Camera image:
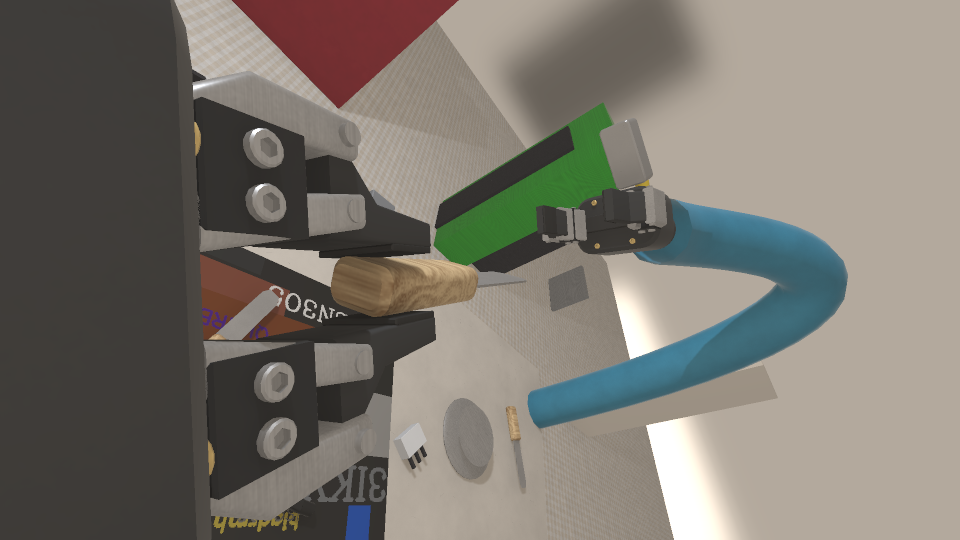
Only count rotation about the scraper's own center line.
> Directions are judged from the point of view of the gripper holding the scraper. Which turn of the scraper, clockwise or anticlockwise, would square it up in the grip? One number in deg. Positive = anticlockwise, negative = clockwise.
+17.6
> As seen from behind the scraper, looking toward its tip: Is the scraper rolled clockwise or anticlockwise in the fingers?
clockwise
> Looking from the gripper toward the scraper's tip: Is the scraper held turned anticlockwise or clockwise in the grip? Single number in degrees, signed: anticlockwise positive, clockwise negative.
-17.6
